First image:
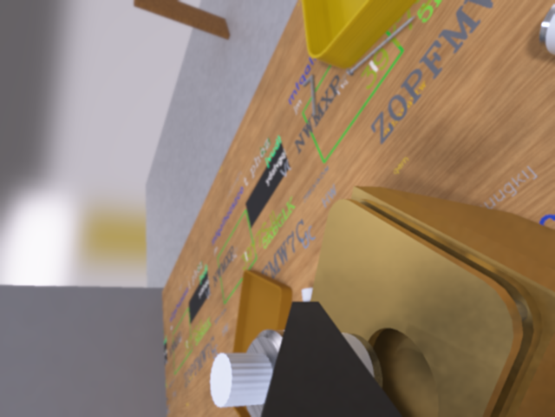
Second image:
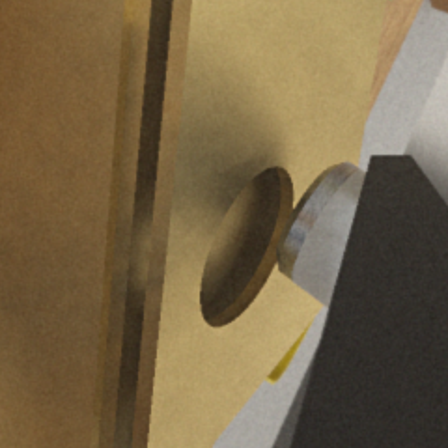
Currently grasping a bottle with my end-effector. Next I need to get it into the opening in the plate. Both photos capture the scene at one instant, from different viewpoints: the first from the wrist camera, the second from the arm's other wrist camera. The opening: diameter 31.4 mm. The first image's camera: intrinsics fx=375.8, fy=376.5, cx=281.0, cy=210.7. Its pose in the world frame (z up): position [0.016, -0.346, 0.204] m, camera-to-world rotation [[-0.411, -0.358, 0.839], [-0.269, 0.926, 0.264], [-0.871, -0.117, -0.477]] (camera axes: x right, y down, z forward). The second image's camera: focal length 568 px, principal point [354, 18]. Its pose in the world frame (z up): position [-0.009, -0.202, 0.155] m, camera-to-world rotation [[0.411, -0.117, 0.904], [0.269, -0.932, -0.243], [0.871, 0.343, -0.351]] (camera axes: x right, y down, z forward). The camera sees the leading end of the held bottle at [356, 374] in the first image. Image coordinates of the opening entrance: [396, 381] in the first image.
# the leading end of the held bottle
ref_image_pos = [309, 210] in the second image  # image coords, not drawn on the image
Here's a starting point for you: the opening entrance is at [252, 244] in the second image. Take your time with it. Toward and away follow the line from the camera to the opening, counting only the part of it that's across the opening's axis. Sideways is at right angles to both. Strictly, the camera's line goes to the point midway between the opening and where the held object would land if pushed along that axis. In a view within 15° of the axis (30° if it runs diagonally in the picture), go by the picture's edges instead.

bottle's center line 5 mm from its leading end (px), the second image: [328, 224]
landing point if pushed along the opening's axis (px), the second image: [282, 199]

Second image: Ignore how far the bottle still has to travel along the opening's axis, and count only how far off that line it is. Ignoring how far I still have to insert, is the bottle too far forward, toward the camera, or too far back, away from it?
It's too far back.

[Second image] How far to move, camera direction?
5.3 mm toward the camera.

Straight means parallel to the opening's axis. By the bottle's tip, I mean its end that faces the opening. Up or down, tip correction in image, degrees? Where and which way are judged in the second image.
Down 12°

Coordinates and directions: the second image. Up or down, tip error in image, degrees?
Up 12°
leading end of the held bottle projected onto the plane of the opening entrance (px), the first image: [372, 371]

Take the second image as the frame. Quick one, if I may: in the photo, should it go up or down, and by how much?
Down, 10.1 mm

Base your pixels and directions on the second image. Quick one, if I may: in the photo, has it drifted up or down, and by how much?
Up, 10.1 mm
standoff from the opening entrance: 6.6 mm
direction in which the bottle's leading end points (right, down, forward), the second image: [-0.83, -0.44, 0.35]

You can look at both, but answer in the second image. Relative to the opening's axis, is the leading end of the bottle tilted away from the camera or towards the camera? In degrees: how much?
7 deg towards

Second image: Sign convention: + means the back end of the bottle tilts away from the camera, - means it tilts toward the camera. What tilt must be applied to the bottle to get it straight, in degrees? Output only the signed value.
-7
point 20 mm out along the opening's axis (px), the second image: [342, 284]
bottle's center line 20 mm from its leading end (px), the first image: [307, 376]
